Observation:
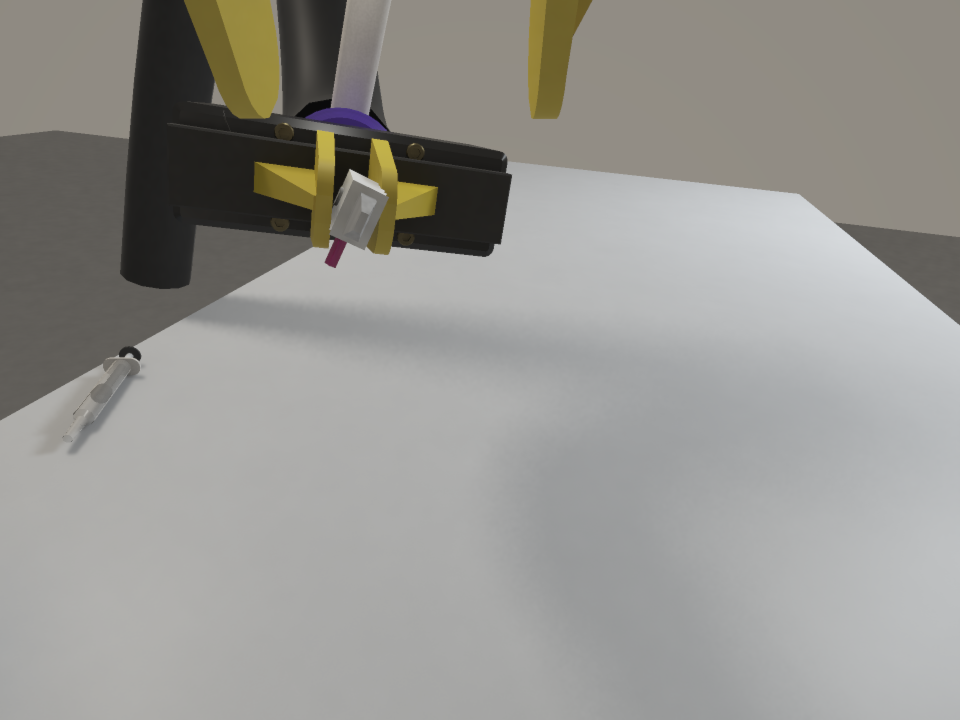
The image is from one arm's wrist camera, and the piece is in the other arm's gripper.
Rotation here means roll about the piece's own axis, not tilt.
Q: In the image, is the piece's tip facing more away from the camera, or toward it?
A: Toward
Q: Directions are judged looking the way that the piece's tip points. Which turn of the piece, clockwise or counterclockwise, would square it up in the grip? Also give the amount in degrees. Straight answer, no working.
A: Clockwise, 19°
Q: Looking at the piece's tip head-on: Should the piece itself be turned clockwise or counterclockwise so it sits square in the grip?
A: Counterclockwise
